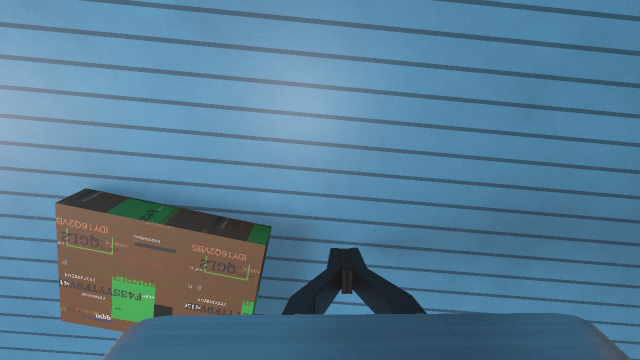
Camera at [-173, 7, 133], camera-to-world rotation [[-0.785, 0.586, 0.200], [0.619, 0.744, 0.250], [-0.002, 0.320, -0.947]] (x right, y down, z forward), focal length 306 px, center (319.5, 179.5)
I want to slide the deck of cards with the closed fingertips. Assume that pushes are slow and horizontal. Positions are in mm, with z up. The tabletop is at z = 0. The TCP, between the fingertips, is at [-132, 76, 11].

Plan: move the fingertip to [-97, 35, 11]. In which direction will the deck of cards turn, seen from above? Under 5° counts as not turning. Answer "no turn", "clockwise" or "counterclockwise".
counterclockwise

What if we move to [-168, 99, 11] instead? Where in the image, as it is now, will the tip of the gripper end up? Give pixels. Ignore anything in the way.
[438, 251]

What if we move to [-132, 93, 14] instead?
[366, 288]
